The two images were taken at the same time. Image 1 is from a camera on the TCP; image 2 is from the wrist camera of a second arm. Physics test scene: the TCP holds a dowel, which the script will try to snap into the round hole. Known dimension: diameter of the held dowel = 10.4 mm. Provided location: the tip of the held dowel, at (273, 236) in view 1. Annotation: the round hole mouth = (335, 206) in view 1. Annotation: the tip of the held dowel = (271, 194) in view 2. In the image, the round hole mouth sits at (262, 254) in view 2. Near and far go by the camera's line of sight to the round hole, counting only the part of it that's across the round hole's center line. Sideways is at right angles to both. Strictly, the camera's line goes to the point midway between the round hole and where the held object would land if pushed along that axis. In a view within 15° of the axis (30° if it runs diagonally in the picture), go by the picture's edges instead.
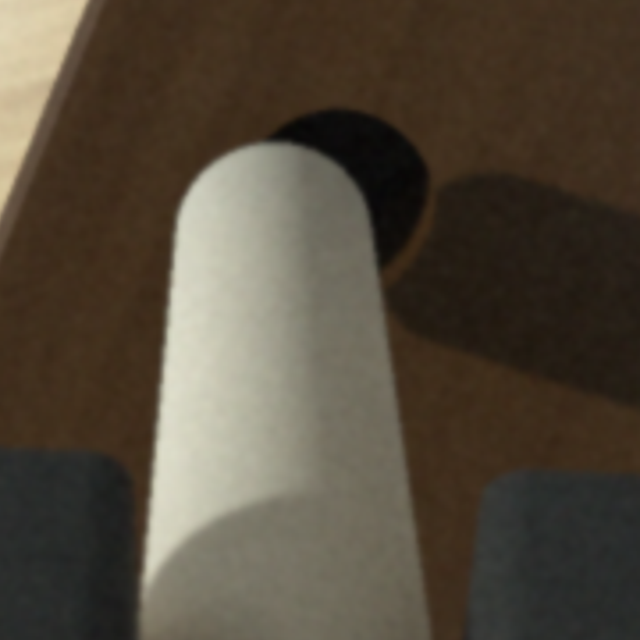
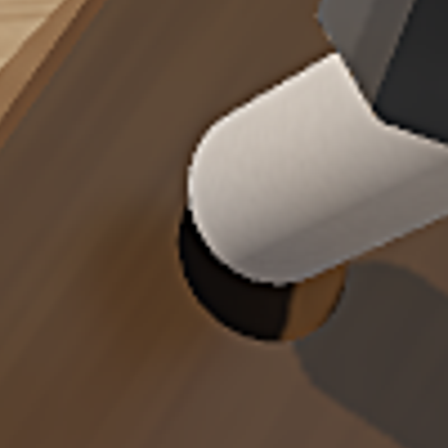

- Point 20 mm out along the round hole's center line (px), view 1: (335, 279)
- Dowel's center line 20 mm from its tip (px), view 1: (276, 370)
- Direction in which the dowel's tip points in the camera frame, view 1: [0.08, -0.40, 0.91]
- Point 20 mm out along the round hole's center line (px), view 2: (429, 126)
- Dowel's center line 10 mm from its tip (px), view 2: (357, 150)
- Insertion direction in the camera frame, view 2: [-0.27, 0.23, 0.94]
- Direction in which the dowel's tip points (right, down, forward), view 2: [-0.27, 0.10, 0.96]
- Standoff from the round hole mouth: 7.9 mm
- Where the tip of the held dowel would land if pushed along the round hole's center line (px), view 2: (212, 242)
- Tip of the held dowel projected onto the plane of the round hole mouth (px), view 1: (276, 210)
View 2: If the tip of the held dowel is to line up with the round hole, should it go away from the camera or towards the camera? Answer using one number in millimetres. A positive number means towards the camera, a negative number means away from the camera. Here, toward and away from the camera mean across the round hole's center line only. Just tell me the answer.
-2.3
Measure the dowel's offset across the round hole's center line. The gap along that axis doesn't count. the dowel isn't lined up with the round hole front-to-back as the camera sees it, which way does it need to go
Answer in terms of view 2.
back, away from the camera
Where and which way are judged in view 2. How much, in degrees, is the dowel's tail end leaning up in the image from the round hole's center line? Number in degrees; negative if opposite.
-6
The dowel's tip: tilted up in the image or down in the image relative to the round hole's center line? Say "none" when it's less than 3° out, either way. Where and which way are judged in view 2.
Up
